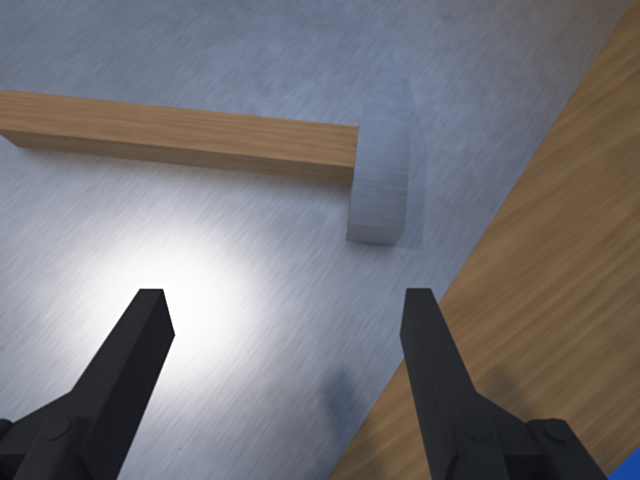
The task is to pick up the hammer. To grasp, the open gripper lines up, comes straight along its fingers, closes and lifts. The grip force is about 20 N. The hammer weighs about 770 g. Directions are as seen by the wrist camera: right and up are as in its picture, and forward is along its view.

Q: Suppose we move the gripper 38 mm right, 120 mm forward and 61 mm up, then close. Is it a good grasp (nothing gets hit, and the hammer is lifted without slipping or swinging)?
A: Yes
